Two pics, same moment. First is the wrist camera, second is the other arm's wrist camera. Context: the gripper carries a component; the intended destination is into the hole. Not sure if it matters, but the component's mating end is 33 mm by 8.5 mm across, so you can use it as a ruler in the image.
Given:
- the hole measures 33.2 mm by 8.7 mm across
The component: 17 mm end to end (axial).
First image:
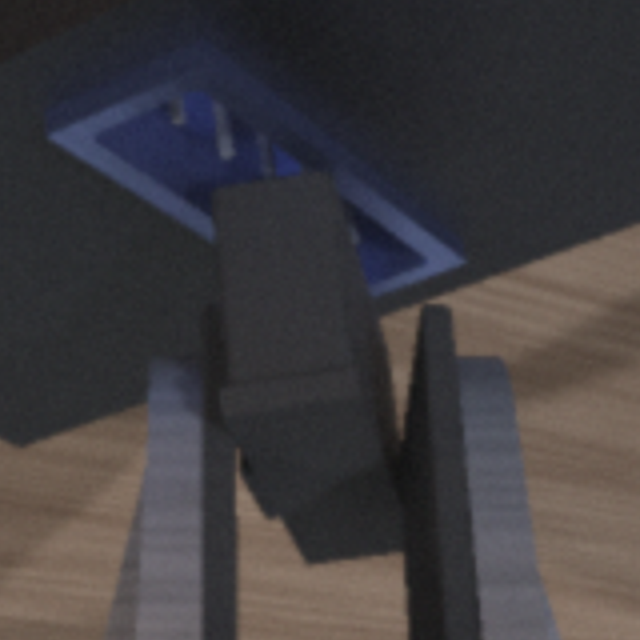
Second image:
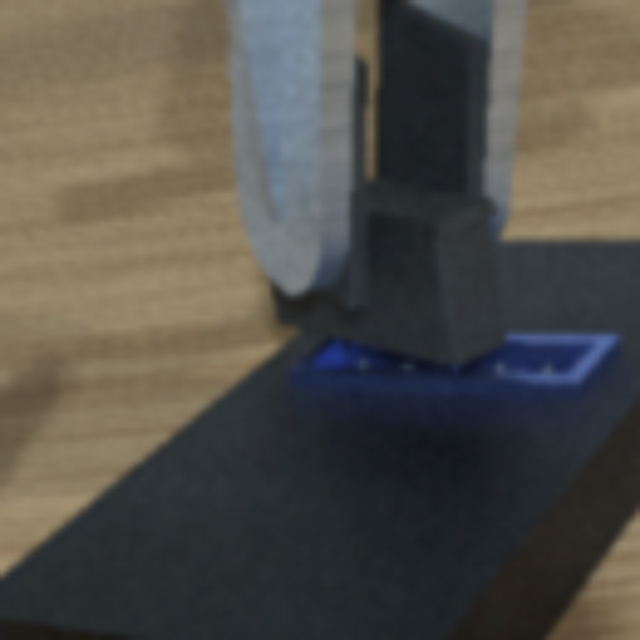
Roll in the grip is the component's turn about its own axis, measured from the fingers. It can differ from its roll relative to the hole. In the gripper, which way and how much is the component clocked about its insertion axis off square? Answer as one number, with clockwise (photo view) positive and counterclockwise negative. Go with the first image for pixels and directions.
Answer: -12°
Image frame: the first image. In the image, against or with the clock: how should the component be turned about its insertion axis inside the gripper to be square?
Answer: with the clock
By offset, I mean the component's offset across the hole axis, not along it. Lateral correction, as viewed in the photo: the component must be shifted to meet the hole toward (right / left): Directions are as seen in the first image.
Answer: Left
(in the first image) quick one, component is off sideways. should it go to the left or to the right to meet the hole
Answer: to the left
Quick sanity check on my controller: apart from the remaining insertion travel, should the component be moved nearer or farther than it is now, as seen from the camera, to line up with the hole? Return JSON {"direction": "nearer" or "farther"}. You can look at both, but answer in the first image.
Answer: {"direction": "nearer"}
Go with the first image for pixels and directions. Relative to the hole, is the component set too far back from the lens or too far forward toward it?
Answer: Too far back from the lens, 10 mm.
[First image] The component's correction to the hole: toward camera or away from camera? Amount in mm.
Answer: Toward camera, 10 mm.
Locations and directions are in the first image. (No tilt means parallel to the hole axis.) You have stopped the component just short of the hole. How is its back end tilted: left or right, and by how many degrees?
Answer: Left, 2°
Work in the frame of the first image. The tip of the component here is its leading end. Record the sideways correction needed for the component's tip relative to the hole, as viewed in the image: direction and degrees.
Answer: Left, 2°
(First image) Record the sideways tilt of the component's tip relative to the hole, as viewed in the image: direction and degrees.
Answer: Right, 2°
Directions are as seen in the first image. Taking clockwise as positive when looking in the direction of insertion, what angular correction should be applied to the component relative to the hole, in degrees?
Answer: -21°
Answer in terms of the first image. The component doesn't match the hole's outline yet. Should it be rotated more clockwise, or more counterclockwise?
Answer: It should be rotated more counterclockwise.
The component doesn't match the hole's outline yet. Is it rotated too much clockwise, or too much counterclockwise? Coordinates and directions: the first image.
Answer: It's rotated too much clockwise.
